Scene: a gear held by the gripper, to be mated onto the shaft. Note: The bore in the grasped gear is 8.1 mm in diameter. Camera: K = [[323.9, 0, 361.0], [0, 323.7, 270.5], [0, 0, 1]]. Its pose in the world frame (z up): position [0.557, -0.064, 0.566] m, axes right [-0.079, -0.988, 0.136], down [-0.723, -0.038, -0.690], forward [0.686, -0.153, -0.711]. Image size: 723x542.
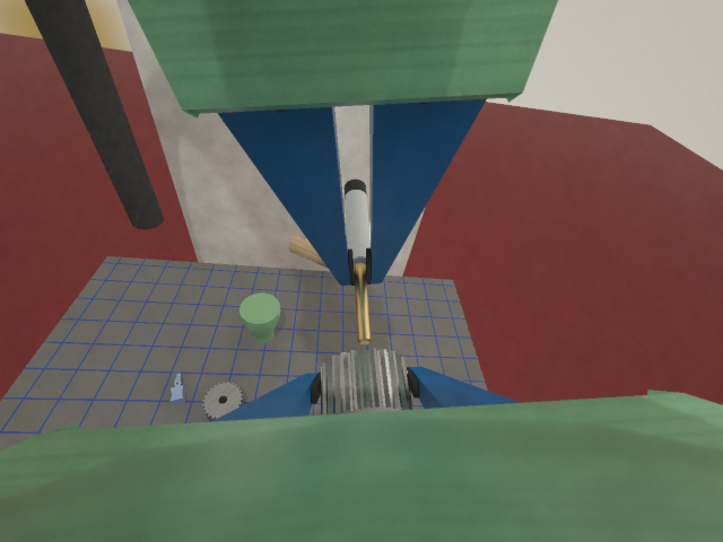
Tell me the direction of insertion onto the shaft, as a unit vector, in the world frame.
[0.98, 0.00, 0.18]
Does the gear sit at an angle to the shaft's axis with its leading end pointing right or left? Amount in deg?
1° left
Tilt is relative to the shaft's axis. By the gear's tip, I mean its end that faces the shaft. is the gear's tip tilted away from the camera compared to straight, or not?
yes
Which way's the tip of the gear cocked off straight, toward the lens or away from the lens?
Away
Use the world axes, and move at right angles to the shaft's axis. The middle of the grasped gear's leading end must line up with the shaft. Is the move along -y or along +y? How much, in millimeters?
2 mm -y
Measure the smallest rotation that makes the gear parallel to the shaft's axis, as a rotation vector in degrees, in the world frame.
[0, -3, -1]
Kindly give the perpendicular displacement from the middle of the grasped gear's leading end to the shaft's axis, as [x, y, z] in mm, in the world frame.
[0.6, -1.9, -3.6]
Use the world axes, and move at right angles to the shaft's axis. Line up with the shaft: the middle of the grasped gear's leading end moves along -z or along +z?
-z
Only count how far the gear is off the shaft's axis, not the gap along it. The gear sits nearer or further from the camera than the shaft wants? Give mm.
Nearer, 4 mm.
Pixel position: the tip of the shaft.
x=364, y=342
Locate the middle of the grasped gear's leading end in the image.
x=363, y=365
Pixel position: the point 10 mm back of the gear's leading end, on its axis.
x=365, y=389
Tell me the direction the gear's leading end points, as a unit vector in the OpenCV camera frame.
[-0.08, -0.80, 0.59]
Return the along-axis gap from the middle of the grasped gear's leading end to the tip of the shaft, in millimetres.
12
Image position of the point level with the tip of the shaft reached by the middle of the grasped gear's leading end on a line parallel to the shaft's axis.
x=361, y=339
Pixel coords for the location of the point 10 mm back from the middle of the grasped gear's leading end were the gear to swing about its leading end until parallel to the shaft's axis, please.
x=364, y=389
